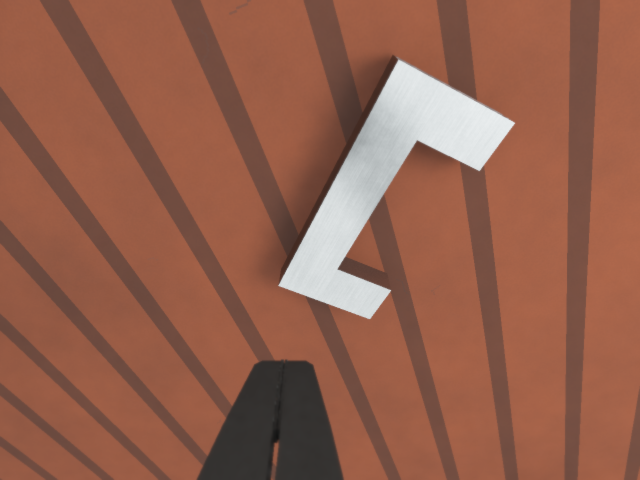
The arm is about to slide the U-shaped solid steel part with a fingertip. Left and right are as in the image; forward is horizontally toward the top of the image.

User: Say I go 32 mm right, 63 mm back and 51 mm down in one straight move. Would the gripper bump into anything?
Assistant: No
